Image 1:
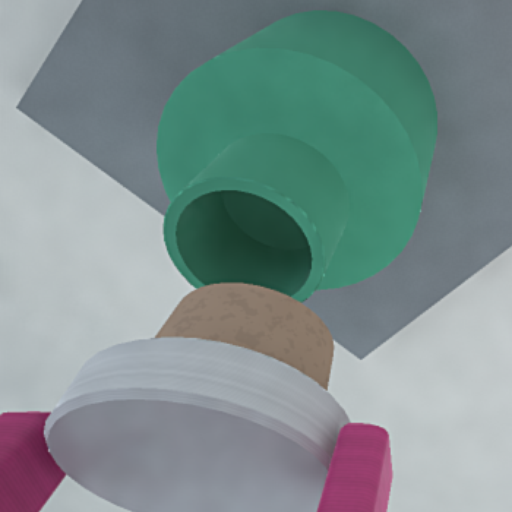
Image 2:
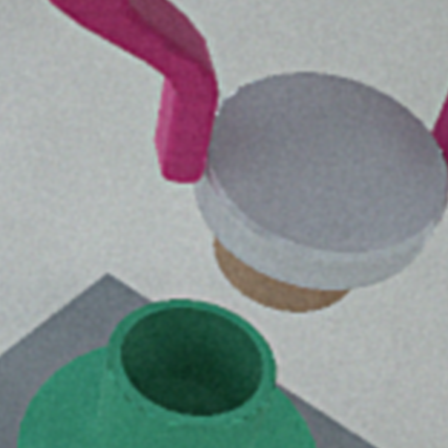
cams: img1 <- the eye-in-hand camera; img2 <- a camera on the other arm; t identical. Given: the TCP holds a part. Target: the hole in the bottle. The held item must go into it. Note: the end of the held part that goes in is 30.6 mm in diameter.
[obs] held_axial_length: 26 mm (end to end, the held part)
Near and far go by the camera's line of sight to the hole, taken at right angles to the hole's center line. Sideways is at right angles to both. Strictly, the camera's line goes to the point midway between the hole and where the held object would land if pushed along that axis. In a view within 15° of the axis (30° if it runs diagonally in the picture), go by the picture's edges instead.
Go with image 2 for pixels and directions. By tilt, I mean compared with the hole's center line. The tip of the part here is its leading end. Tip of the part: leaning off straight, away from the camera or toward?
Away
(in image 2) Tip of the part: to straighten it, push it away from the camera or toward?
Toward
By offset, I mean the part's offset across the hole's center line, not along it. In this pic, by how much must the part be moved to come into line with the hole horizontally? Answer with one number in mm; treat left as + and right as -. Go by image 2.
+12.5 mm
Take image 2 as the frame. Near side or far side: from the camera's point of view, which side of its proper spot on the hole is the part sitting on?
Far side
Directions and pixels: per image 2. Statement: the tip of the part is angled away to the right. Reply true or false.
false
